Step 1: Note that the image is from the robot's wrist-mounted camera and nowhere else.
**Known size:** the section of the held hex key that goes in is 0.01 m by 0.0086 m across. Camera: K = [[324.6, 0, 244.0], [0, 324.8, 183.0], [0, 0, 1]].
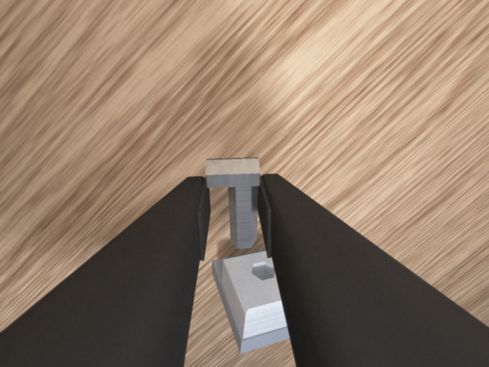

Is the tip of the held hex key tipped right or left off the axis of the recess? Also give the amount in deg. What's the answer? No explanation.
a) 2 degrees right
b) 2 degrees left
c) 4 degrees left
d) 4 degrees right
d
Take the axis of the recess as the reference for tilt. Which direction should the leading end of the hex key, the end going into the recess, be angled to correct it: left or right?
left
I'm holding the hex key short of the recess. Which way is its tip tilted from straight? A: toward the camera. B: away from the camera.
B
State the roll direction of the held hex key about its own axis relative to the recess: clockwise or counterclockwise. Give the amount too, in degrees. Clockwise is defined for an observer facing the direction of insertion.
Clockwise, 17 degrees
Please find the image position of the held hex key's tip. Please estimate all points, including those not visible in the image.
[243, 240]
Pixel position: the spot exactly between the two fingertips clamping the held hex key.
[233, 193]
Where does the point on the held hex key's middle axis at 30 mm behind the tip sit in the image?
[243, 177]
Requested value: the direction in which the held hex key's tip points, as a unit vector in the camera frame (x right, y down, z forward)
[0.01, 0.78, 0.62]
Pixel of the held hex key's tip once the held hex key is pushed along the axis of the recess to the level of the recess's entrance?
[241, 269]
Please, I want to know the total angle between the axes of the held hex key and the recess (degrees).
8 degrees
